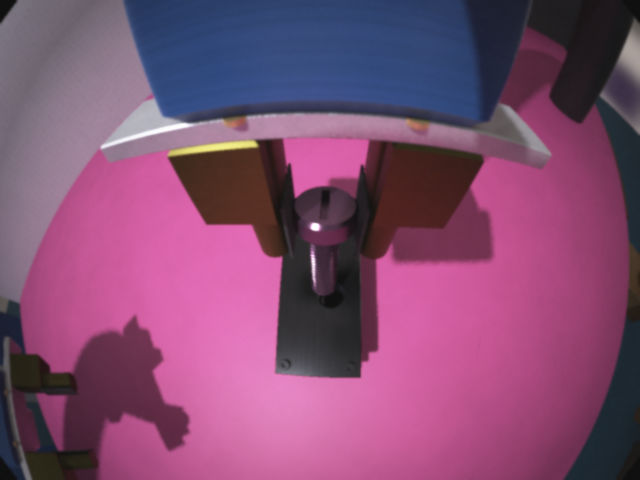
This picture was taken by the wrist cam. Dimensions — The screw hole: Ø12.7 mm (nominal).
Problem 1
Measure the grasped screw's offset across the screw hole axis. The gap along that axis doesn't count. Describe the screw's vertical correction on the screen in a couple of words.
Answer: Move it down
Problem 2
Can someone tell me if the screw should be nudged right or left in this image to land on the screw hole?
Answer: It should be nudged right.
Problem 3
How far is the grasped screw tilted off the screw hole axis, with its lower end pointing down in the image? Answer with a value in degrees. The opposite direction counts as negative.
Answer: 19
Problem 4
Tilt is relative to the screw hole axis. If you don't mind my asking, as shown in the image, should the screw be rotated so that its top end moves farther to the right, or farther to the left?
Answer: Its top end should move 8° farther to the left.
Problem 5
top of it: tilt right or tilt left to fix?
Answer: left
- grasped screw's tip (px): (323, 285)
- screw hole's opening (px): (330, 294)
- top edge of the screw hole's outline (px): (330, 283)
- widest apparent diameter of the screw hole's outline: 24 px
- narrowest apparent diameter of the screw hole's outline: 23 px
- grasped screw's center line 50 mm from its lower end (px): (325, 208)
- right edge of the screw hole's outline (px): (342, 294)
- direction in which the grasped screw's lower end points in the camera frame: [0.00, 0.67, 0.75]
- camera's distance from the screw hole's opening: 12.8 cm
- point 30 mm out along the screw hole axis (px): (323, 282)
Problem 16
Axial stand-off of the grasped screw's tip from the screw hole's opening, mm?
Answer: Can't tell exactly from nearly end-on: roughly 2 to 16 mm. A side view would help.
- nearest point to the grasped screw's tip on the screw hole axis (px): (329, 291)
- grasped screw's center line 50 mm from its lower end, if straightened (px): (301, 250)
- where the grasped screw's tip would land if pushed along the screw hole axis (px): (326, 289)
